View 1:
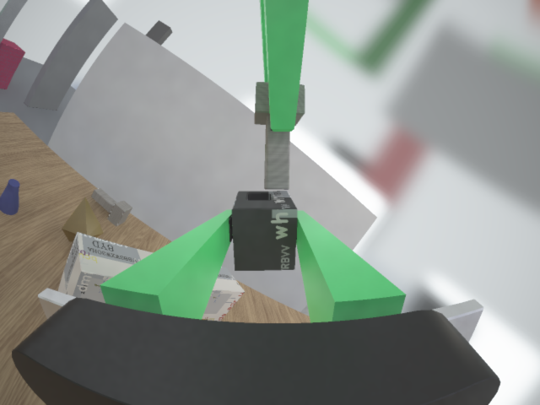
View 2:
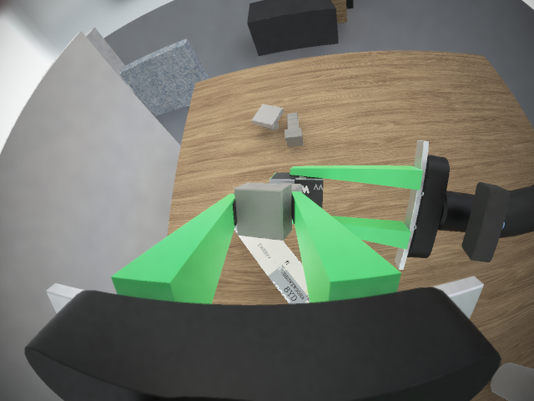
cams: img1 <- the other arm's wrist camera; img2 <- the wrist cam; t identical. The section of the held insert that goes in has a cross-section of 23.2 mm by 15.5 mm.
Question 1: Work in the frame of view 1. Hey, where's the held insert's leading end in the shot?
(276, 189)
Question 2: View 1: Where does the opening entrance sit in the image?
(259, 195)
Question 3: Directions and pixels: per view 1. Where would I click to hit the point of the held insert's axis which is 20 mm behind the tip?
(276, 160)
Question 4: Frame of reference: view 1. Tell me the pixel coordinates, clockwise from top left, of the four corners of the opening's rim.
(248, 192), (270, 192), (272, 199), (247, 200)
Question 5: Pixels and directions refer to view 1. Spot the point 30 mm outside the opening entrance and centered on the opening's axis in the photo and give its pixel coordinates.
(259, 152)
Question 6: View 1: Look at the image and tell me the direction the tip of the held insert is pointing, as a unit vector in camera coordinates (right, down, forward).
[-0.02, 1.00, 0.04]
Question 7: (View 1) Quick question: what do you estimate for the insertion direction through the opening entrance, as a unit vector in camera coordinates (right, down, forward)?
[-0.01, 0.97, 0.24]
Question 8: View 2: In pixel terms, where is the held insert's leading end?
(289, 192)
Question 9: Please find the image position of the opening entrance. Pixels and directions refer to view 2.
(288, 202)
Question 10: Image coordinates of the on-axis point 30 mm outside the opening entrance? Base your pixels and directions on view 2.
(284, 212)
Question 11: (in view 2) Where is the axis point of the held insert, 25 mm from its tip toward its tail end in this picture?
(281, 198)
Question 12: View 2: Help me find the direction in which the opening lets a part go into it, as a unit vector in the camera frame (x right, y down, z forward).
[0.16, -0.25, 0.96]
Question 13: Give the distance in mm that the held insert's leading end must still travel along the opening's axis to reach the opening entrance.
4.9 mm
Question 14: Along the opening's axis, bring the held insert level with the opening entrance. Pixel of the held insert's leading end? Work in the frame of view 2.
(290, 190)
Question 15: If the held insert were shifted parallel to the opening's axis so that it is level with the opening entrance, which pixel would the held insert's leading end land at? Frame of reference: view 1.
(275, 196)
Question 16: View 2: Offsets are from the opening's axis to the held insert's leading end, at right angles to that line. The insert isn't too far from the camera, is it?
No, it isn't.
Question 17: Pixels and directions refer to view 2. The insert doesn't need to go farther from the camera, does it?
Yes, it does.
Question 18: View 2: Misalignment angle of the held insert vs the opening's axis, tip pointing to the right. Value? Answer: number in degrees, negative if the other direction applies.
+11
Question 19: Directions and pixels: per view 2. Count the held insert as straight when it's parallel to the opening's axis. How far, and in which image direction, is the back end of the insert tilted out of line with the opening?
11° to the left
